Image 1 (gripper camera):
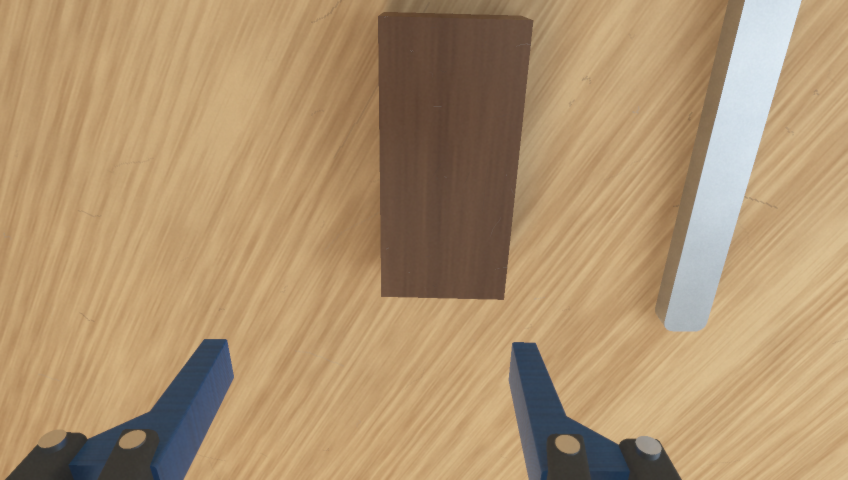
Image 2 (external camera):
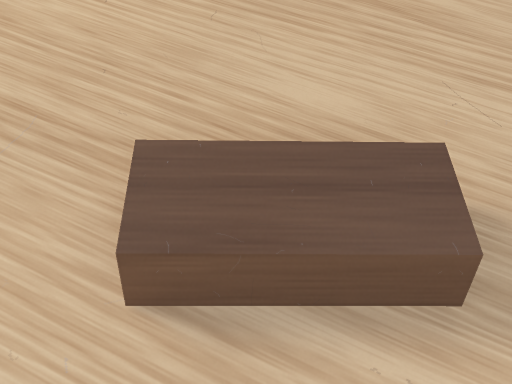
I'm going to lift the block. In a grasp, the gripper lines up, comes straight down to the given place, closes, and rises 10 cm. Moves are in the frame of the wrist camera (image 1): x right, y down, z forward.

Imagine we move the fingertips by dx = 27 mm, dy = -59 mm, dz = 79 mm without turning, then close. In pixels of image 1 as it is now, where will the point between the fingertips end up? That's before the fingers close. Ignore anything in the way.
(456, 169)

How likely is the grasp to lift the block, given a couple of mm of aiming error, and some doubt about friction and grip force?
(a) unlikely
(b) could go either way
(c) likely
b
